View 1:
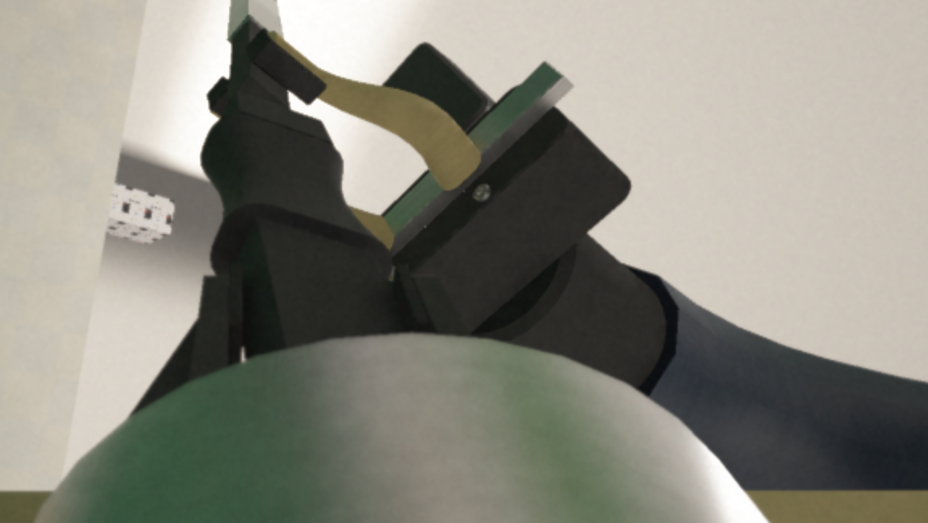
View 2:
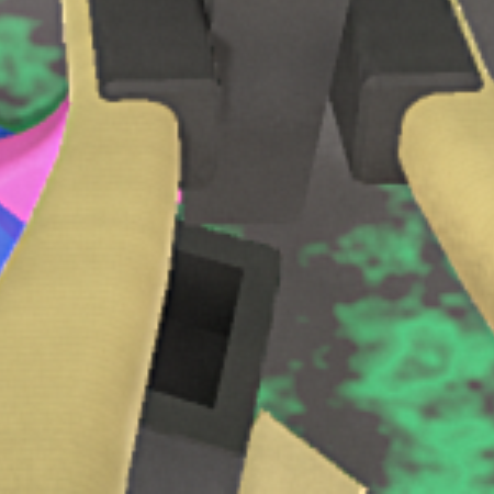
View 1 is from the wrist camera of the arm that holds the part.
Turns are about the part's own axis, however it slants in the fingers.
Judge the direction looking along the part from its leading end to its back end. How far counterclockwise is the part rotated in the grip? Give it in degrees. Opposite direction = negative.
21
